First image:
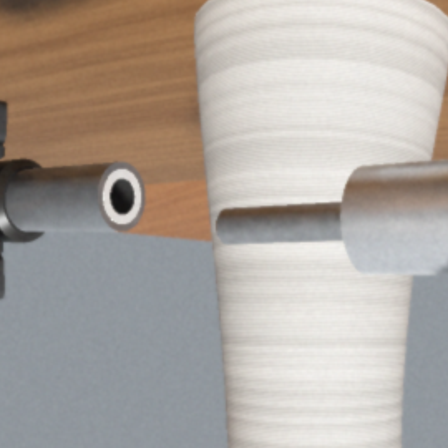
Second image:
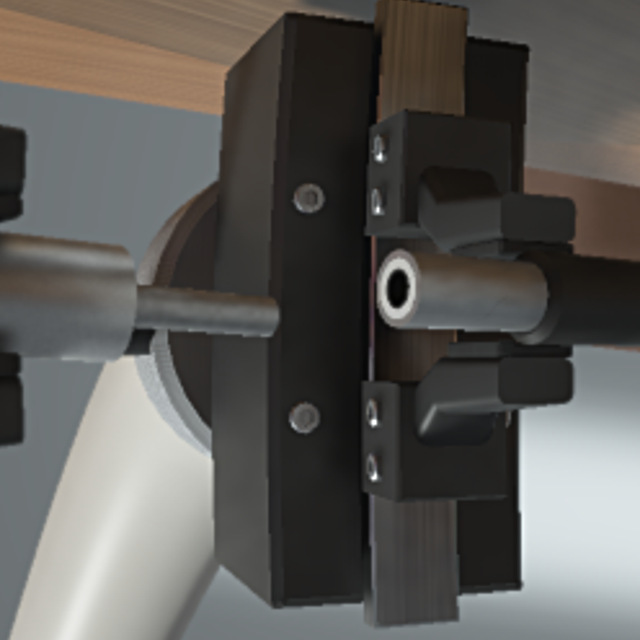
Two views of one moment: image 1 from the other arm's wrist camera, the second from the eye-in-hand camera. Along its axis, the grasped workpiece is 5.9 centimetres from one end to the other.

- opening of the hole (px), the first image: [122, 196]
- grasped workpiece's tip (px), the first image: [223, 226]
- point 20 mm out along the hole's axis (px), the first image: [252, 192]
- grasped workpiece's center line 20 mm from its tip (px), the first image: [385, 219]
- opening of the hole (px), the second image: [398, 288]
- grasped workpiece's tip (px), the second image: [273, 317]
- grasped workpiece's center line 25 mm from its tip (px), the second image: [46, 297]
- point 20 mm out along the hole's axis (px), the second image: [240, 278]
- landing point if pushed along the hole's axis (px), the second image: [397, 322]
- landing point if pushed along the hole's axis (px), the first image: [122, 227]

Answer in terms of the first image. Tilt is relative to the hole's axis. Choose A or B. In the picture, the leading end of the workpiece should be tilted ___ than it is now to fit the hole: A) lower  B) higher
B

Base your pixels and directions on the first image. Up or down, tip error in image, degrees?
Down 2°
